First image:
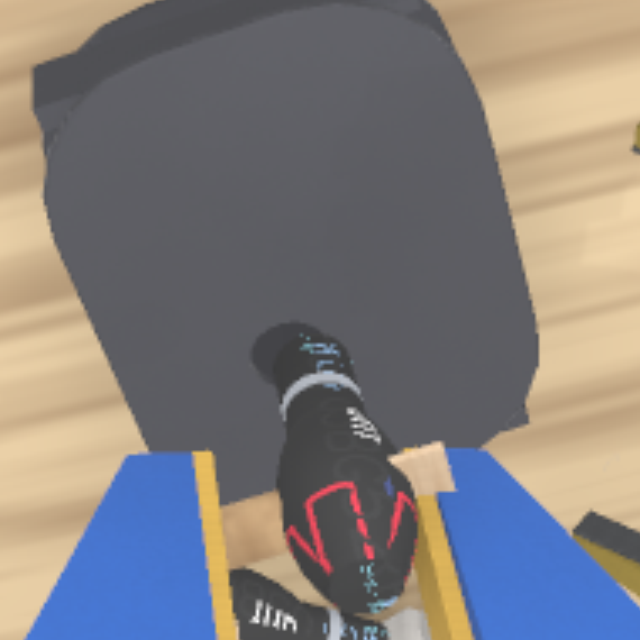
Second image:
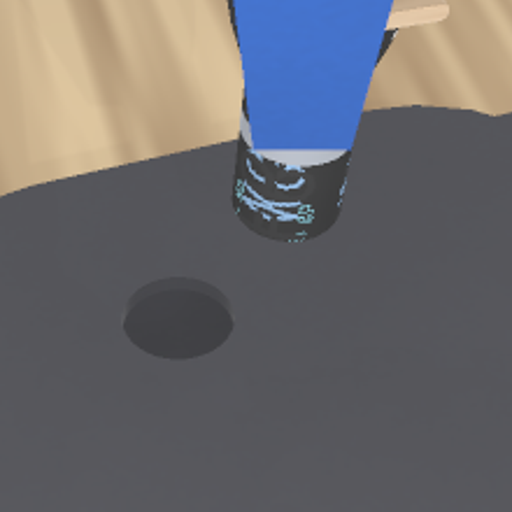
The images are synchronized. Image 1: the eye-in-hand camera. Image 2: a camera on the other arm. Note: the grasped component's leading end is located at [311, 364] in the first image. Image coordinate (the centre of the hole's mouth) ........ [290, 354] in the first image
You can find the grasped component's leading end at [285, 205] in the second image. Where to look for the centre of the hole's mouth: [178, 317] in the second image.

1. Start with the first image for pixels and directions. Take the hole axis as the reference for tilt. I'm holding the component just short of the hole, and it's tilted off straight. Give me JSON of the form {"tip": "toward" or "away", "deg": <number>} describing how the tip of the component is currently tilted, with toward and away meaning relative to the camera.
{"tip": "away", "deg": 3}
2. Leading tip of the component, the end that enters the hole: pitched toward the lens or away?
Away
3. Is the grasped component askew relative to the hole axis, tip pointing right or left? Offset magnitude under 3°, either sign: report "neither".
neither
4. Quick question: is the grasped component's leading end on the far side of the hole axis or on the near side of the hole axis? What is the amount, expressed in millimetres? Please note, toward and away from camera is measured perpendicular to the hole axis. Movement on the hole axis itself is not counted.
8.0 mm to the near side
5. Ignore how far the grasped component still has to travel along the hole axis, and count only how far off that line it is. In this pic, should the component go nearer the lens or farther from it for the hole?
Farther
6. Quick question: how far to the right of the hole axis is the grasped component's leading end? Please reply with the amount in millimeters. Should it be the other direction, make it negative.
+2.1
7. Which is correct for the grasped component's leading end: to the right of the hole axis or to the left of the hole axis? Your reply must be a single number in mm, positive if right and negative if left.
+2.1
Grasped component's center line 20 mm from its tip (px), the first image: [340, 480]
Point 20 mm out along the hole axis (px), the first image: [313, 468]
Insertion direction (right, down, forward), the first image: [0.00, -0.57, 0.82]
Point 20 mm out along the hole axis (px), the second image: [176, 127]
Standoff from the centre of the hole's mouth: 12.6 mm
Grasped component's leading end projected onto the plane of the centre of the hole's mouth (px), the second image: [278, 319]
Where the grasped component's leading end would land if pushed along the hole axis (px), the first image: [295, 296]
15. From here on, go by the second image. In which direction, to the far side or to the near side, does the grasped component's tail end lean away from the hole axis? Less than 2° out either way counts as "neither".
neither
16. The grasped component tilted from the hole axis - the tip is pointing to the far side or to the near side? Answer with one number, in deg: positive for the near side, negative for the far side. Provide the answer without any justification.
0
